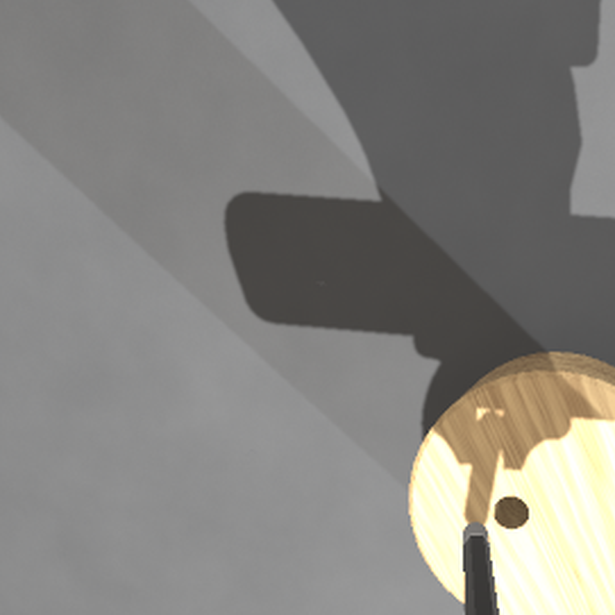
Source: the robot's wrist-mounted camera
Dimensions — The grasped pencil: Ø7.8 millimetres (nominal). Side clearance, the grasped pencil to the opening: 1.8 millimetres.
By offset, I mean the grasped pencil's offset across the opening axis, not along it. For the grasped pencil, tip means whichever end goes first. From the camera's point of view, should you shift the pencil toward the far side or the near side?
The near side

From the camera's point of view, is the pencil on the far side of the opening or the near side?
The far side

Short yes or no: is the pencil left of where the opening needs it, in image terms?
Yes

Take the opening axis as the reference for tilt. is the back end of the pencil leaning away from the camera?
no

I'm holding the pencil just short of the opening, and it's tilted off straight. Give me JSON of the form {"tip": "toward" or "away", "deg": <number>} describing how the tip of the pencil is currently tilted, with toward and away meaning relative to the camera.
{"tip": "away", "deg": 6}

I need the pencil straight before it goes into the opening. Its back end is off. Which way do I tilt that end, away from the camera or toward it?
Away from the camera.

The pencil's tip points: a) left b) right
a

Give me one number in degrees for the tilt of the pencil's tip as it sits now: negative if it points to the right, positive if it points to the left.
+11°
